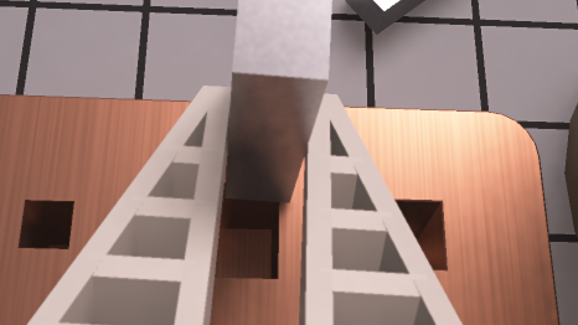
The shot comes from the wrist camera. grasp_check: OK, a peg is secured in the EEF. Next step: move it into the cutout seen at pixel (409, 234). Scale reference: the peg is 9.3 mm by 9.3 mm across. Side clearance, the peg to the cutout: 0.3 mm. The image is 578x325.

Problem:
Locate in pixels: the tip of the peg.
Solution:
(259, 168)

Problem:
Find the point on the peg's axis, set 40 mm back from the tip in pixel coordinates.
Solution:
(277, 68)

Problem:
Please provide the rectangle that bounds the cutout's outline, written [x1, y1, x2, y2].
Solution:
[374, 199, 446, 269]

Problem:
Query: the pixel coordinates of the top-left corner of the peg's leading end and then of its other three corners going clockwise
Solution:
(230, 135), (293, 140), (289, 203), (224, 198)

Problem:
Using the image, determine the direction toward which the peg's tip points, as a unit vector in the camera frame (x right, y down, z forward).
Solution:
[-0.08, 0.39, 0.92]

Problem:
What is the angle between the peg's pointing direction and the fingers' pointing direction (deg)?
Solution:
63.2 degrees

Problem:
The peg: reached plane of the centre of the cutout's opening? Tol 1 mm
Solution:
yes

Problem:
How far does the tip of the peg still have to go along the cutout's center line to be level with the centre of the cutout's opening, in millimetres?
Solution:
1 mm

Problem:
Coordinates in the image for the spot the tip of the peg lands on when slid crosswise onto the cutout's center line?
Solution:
(410, 232)

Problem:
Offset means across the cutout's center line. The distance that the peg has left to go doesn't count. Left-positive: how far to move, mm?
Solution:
-23 mm

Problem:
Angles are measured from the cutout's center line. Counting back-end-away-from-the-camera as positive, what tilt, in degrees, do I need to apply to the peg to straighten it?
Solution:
4.4 degrees

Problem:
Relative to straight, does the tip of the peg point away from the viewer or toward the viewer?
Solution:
away

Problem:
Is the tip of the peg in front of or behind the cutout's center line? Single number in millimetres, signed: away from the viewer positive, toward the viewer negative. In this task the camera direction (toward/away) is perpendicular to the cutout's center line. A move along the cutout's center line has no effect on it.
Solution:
2

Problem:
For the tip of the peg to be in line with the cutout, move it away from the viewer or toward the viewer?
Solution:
toward

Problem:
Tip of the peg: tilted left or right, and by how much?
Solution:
Left by 1.9°

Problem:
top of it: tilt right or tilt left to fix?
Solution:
left
